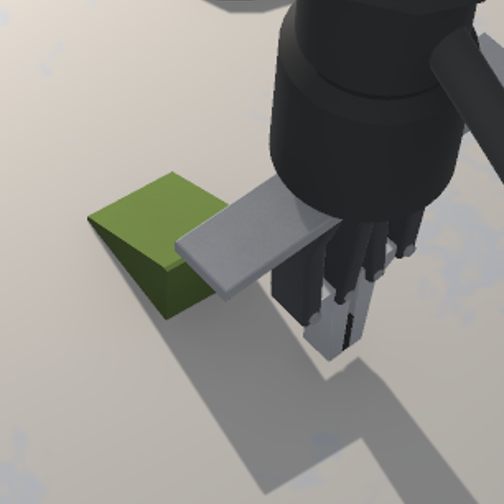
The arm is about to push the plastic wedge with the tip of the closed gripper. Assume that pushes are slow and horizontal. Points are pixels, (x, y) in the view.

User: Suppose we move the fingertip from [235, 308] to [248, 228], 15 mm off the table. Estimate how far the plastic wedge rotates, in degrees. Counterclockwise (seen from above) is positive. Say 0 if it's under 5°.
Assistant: 29
